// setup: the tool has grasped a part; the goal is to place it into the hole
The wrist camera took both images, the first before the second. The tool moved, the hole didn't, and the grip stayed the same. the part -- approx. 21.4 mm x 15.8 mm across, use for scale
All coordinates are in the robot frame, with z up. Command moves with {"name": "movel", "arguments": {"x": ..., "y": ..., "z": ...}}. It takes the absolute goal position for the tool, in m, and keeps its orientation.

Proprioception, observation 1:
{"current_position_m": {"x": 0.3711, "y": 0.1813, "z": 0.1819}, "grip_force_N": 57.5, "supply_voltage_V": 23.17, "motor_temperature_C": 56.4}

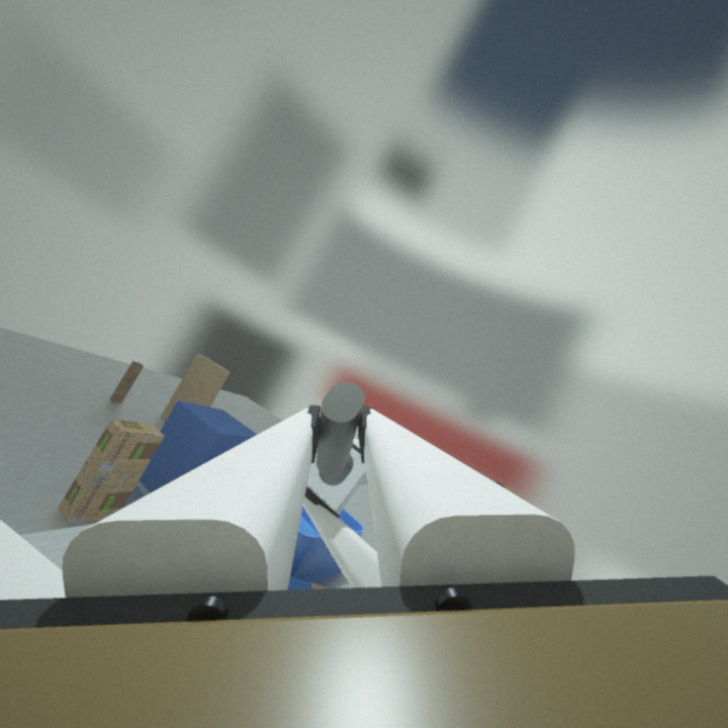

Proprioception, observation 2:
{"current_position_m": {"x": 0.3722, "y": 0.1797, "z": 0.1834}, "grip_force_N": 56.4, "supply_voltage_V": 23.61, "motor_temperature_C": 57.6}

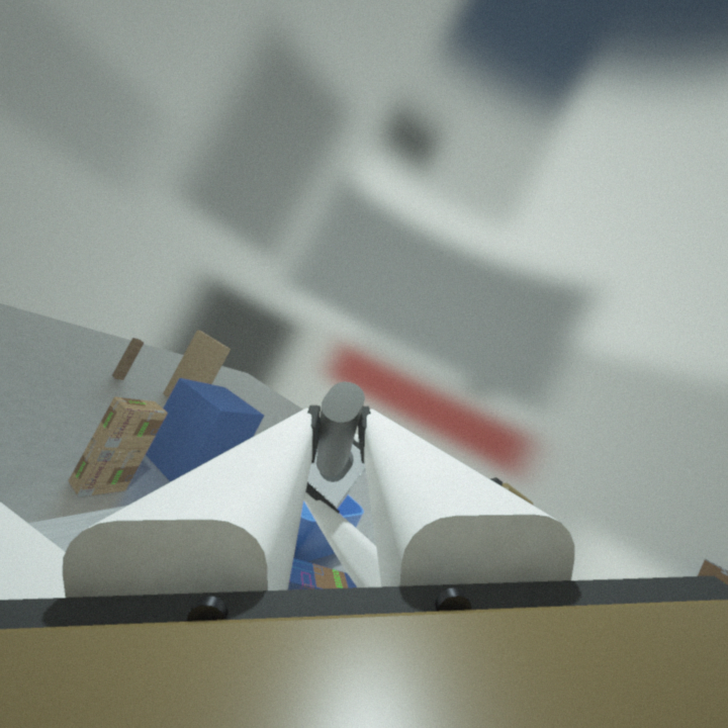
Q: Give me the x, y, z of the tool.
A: {"x": 0.3722, "y": 0.1797, "z": 0.1834}

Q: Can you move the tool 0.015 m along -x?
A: {"name": "movel", "arguments": {"x": 0.3572, "y": 0.1797, "z": 0.1834}}

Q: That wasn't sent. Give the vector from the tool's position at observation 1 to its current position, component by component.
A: {"x": 0.0011, "y": -0.0016, "z": 0.0015}
